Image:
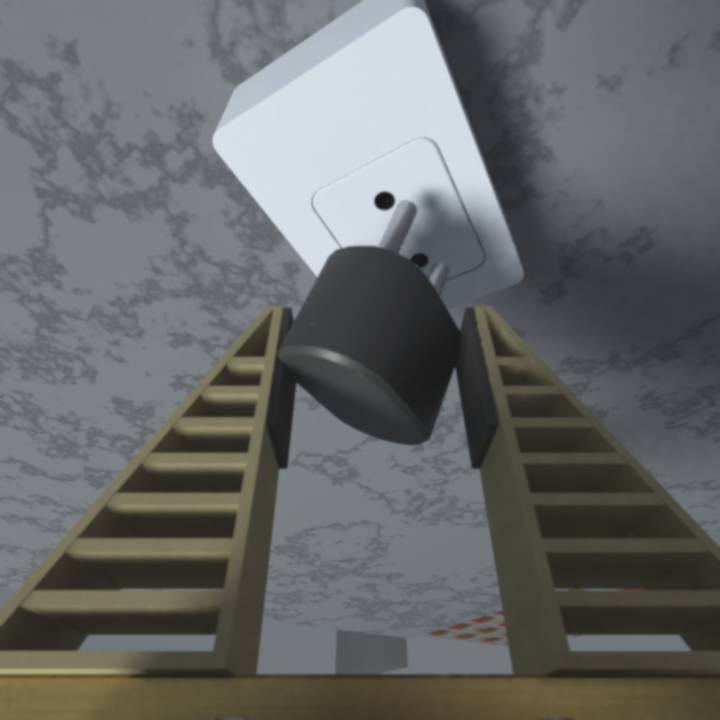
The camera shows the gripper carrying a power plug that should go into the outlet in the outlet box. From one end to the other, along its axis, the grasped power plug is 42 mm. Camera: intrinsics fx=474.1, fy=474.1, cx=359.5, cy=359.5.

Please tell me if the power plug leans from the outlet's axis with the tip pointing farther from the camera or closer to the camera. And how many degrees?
11 degrees closer
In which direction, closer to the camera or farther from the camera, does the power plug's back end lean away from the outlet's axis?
farther
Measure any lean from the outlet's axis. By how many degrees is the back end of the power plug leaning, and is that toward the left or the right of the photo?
24°, toward the left.
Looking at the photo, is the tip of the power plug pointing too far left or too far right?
It's pointing too far right.
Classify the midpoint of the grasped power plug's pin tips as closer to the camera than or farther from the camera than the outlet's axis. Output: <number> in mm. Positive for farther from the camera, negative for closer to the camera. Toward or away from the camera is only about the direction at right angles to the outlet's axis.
-2.2
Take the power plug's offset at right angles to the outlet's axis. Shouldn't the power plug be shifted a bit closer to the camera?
No
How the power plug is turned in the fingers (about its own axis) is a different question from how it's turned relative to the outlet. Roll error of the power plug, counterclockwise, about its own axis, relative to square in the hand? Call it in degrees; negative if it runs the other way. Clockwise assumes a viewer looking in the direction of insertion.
+32
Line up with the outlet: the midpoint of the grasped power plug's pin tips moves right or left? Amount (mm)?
5.1 mm left
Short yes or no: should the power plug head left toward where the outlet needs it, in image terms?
Yes
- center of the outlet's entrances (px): (402, 232)
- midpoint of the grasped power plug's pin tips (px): (426, 238)
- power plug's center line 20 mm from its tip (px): (395, 310)
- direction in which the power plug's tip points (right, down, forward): [0.37, -0.84, 0.39]
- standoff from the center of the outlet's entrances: 6.7 mm
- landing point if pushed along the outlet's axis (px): (423, 221)
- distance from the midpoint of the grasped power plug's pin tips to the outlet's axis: 5.6 mm
